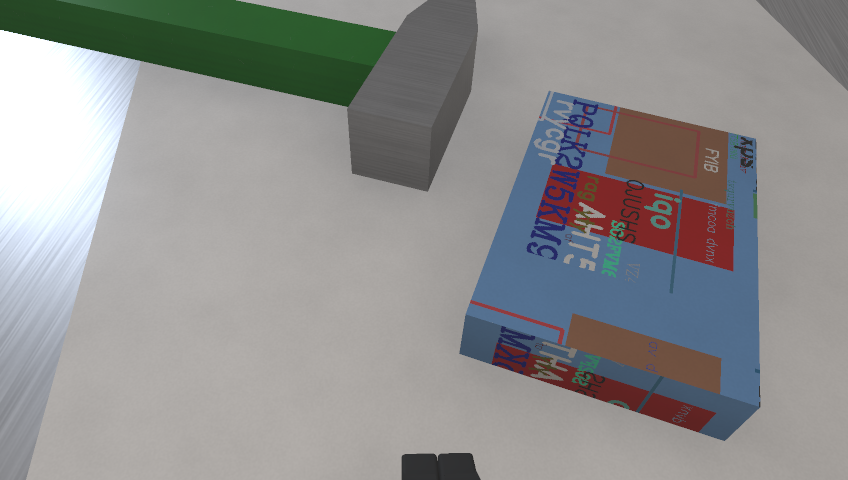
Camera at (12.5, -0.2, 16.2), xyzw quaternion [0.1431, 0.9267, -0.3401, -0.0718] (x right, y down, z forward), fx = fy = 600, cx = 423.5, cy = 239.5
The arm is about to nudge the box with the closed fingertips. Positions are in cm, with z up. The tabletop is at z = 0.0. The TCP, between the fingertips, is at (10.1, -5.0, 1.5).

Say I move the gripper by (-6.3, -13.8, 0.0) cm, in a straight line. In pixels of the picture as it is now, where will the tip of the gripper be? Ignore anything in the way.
(470, 95)

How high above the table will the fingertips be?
1.5 cm

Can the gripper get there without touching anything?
No.

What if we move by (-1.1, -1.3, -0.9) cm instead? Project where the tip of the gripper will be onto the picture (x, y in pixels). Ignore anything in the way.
(458, 420)

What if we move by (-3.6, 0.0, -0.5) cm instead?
(565, 431)
